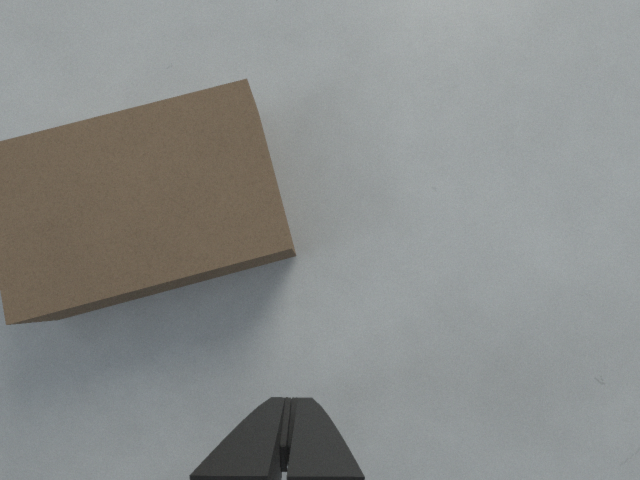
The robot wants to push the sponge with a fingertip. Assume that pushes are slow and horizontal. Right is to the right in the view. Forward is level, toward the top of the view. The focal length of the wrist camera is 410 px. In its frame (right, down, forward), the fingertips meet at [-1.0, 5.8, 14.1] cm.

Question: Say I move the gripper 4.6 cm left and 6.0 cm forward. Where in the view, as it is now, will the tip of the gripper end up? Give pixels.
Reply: [168, 235]

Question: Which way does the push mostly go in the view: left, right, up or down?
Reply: up

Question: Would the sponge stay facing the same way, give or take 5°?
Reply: Yes.
